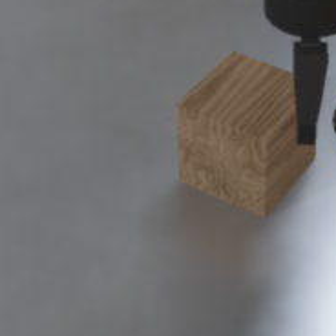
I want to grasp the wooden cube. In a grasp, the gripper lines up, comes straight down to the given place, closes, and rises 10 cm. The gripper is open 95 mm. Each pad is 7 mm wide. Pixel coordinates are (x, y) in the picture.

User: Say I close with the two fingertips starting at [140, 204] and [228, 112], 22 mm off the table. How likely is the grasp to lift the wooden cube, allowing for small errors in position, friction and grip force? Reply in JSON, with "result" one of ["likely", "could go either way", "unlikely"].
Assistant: {"result": "unlikely"}
